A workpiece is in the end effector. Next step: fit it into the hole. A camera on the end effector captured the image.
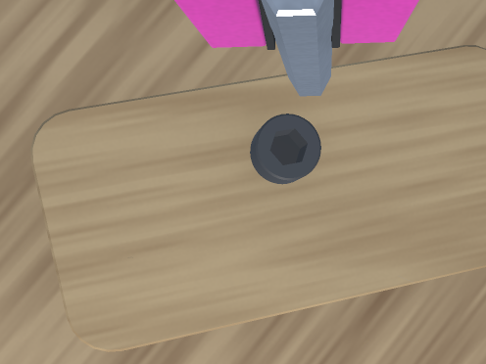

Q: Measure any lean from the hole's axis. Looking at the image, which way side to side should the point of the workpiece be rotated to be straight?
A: Left
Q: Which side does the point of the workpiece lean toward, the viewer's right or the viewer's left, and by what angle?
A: The viewer's right, 13°
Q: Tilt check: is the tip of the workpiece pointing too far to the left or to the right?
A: right
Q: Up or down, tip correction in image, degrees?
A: Down 5°
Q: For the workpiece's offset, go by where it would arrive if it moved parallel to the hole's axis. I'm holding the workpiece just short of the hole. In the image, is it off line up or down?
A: up
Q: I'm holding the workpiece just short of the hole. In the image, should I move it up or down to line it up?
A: down
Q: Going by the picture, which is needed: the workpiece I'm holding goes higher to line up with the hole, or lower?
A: lower
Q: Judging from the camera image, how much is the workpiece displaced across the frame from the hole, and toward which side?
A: 1.1 mm toward the left
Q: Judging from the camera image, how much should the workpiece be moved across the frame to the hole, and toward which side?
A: 1.1 mm toward the right
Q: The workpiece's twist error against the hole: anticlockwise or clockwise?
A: The twist error is clockwise.
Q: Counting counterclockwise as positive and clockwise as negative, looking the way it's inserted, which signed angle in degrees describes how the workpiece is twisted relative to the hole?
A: -10°
